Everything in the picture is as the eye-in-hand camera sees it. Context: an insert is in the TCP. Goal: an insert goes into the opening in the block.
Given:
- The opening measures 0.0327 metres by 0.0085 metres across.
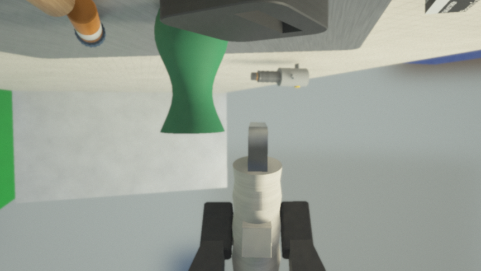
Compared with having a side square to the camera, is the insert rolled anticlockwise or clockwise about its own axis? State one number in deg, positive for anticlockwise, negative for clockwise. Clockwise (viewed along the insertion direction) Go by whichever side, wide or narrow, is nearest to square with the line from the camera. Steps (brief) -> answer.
Across its tip, its midline runs from (249, 124) to (266, 124)
Square to the camera, that would run from (249, 124) to (266, 124)
So it's rolled about 0°
Answer: 0

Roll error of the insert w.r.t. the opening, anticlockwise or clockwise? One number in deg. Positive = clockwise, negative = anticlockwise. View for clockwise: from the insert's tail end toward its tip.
31

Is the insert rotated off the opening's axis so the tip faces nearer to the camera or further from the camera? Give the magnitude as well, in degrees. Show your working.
Tip at (257, 124)
50 mm back along its center line: (255, 265)
If it were straight, that would be at (258, 265)
The difference has a component of 0.1 px further from the camera
At about 1.28 px/mm, that's 0.1 / 1.28 = 0.1 mm
Its tail end leans asin(0.1 / 50) = 0° that way
Answer: 0 deg

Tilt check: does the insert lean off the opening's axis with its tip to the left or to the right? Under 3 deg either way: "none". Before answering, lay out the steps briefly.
Tip at (257, 124)
50 mm back along its center line: (255, 265)
If it were straight, that would be at (258, 265)
The difference has a component of 2.2 px to the left
At about 2.82 px/mm, that's 2.2 / 2.82 = 0.8 mm
Its tail end leans asin(0.8 / 50) = 1° that way, so its tip points to the right
Answer: none

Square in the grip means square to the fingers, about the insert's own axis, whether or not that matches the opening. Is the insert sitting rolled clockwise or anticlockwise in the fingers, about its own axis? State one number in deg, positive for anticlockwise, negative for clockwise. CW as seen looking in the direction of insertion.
0

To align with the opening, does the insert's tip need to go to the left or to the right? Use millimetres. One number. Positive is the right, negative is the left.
4.9

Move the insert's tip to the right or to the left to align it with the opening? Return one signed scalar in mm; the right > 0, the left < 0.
4.9

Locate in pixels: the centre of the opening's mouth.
(271, 23)

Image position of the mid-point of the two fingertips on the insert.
(256, 207)

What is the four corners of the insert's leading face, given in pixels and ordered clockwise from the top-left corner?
(250, 122), (265, 122), (267, 126), (248, 126)

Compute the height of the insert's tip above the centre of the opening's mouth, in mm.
33.9

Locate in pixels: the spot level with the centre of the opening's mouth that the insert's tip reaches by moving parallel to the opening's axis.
(257, 25)

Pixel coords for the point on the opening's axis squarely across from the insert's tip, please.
(272, 124)
